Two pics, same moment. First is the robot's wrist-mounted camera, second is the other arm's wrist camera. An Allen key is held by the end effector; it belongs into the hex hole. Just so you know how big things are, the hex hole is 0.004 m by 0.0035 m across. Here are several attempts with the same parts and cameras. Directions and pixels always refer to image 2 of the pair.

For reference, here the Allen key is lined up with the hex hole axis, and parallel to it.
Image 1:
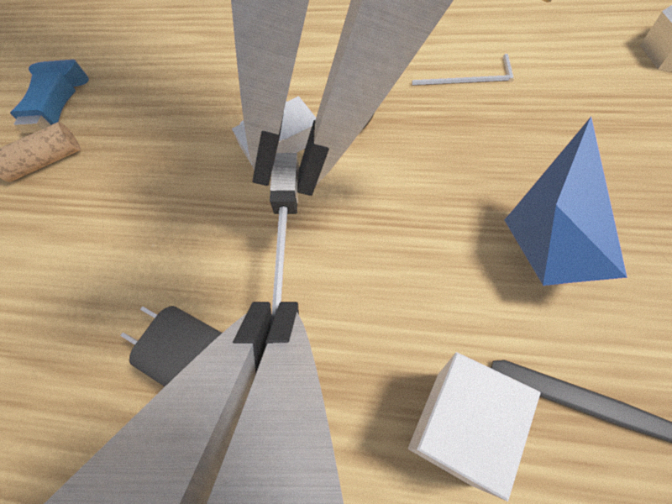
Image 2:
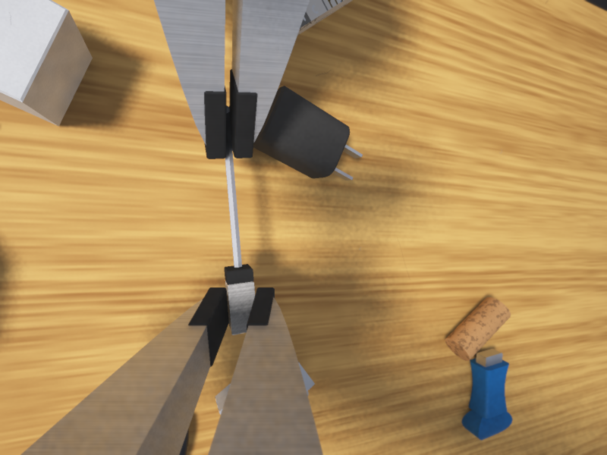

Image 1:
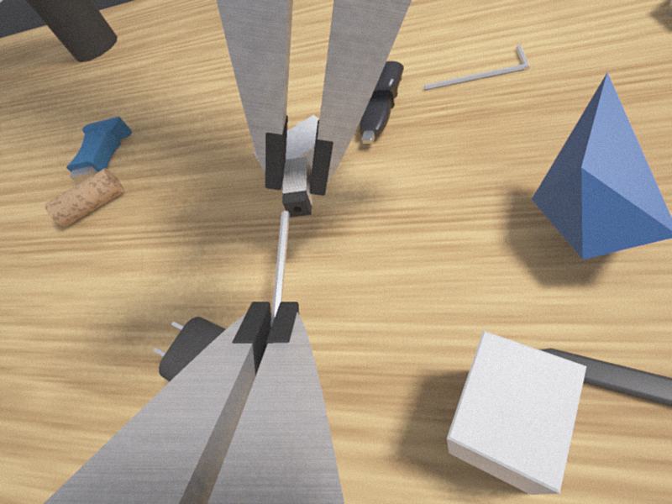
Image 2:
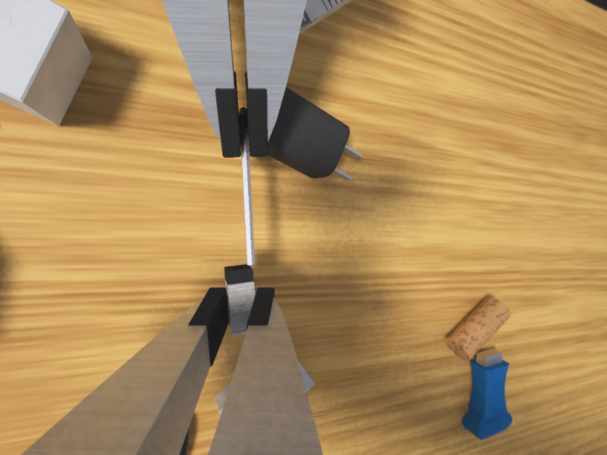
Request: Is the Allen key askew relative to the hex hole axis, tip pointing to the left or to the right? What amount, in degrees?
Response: 2° left
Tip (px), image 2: (250, 264)
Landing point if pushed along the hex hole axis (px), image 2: (251, 265)

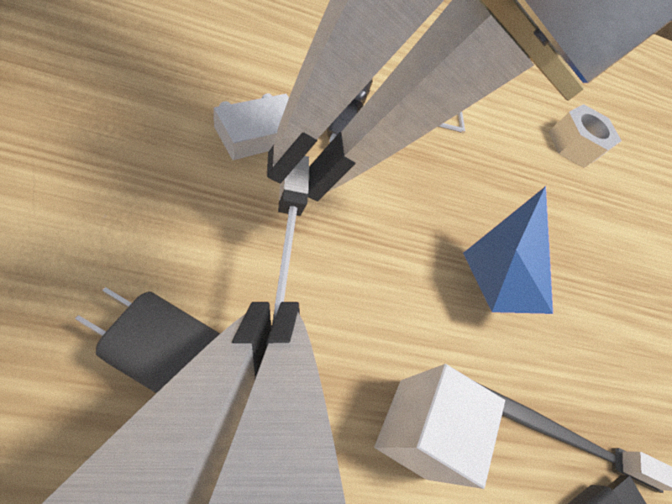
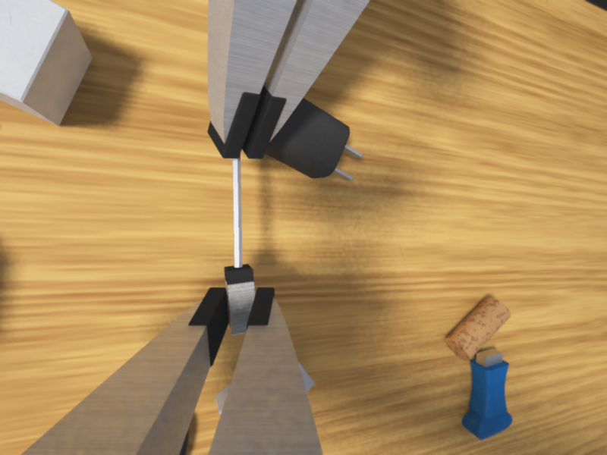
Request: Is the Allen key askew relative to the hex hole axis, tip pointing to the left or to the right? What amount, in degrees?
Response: 4° left
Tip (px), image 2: (238, 267)
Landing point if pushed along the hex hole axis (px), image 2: (238, 268)

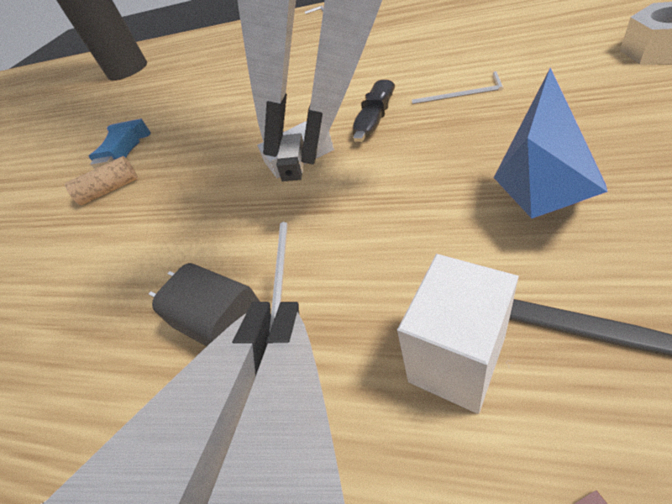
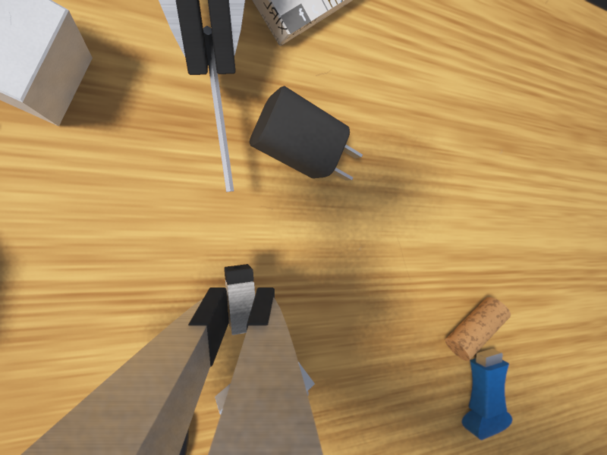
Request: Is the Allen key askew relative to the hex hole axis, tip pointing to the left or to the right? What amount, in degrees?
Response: 3° right
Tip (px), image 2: (230, 191)
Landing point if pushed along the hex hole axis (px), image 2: (236, 265)

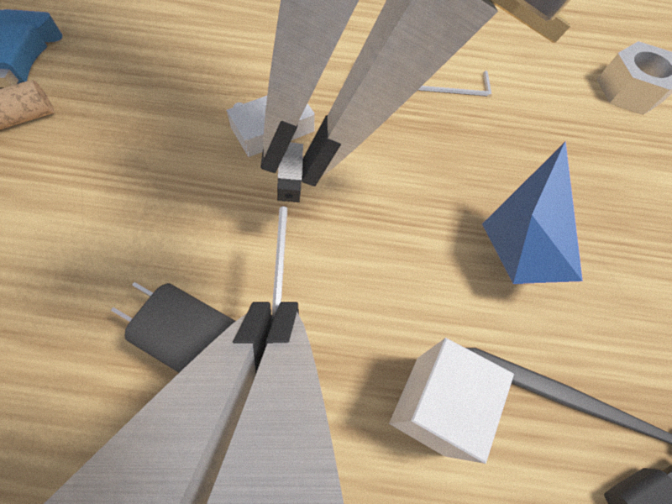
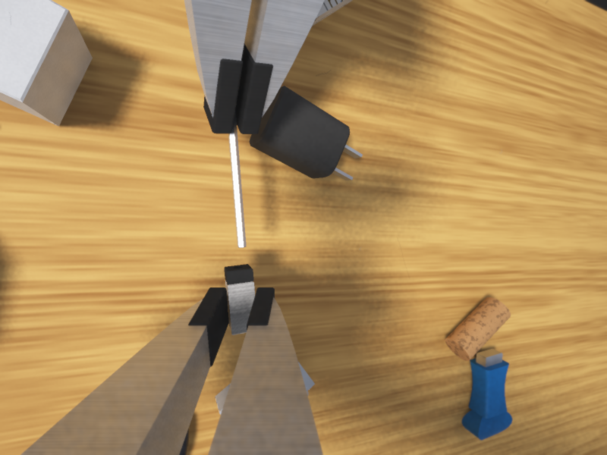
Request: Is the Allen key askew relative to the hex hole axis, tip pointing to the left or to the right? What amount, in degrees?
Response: 0°
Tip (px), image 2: (241, 247)
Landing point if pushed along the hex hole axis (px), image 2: (243, 268)

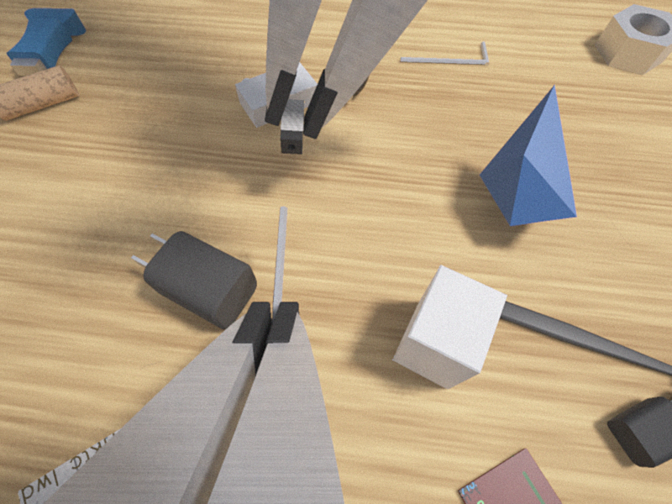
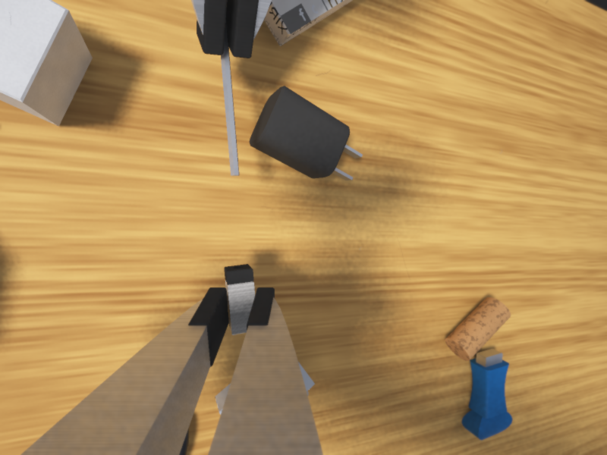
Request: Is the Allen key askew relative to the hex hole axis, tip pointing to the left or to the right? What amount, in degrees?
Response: 0°
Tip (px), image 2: (235, 175)
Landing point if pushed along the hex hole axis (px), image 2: (242, 268)
